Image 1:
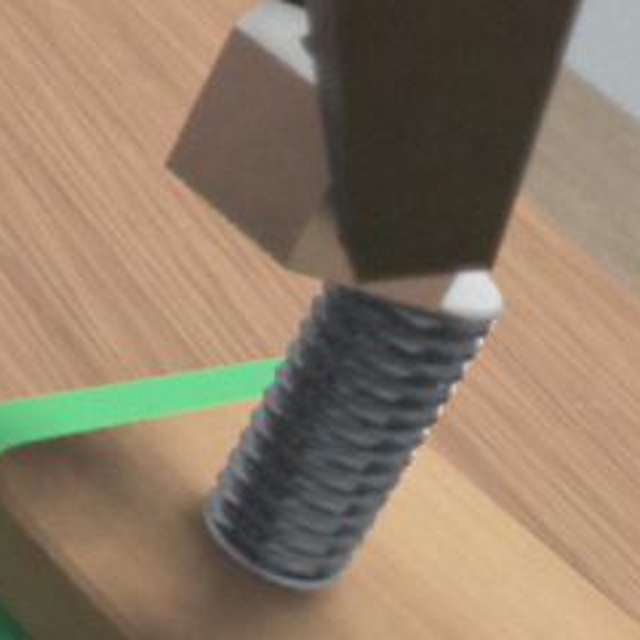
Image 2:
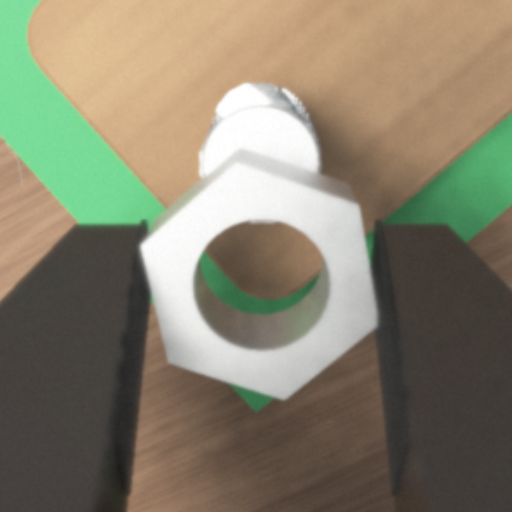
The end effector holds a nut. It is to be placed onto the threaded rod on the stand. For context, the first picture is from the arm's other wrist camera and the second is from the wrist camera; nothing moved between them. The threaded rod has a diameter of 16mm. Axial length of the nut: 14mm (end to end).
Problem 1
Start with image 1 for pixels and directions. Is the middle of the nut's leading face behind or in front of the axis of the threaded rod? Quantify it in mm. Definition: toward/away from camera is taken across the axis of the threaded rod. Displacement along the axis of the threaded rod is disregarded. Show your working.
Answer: Leading end at [313, 215], threaded rod at [431, 263]
Gap along the axis ≈ 0.2 mm
Pushed straight on, it lands at [312, 216]
Its miss has a component of 16.8 px toward the viewer
Scale that way ≈ 3.69 px/mm
Offset = 16.8 / 3.69 = 4.6 mm
Final answer: 4.6 mm in front
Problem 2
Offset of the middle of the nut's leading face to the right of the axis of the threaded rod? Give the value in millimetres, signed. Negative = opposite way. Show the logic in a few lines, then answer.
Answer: Leading end at [313, 215], threaded rod at [431, 263]
Gap along the axis ≈ 0.2 mm
Pushed straight on, it lands at [312, 216]
Its miss has a component of 126.6 px to the left
Scale that way ≈ 11.28 px/mm
Offset = 126.6 / 11.28 = 11.2 mm
Final answer: -11.2
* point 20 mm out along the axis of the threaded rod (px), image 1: [541, 74]
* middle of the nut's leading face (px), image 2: [261, 256]
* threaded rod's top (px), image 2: [260, 164]
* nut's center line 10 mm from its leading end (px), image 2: [261, 277]
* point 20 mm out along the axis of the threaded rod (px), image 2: [260, 195]
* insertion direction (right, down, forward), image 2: [0.00, -0.23, 0.97]
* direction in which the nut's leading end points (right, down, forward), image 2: [0.00, -0.23, 0.97]
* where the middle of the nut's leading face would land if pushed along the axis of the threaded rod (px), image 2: [261, 255]
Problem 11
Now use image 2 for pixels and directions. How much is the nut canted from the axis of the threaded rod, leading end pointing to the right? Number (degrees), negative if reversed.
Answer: 0
